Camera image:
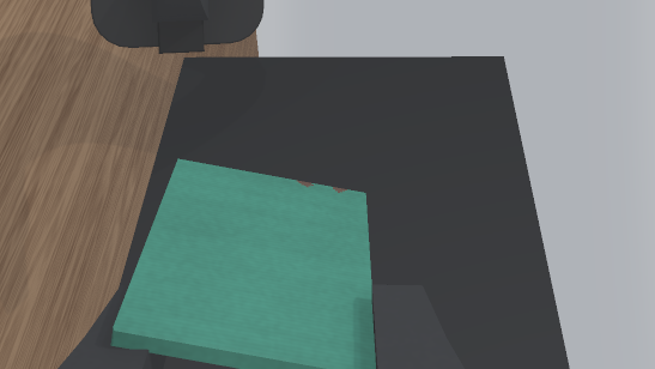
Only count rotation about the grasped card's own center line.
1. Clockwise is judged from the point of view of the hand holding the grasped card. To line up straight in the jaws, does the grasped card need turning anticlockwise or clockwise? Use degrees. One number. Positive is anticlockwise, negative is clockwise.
12
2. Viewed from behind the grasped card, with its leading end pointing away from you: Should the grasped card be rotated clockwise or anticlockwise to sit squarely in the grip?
Anticlockwise
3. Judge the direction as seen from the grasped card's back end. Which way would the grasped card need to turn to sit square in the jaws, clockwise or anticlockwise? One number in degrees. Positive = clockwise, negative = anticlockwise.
-12
